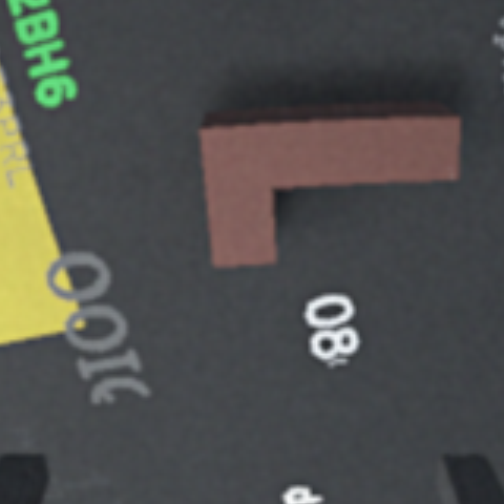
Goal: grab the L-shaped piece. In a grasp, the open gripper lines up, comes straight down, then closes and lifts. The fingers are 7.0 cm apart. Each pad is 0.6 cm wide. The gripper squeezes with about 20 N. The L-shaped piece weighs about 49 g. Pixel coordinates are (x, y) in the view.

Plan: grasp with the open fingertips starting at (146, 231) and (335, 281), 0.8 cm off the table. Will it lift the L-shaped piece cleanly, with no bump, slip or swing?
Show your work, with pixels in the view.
Way in: clear.
The fingers overlap it by 1.7 cm from their tips.
They meet a corner or a slope.
That's too steep for friction to hold.
Answer: No.
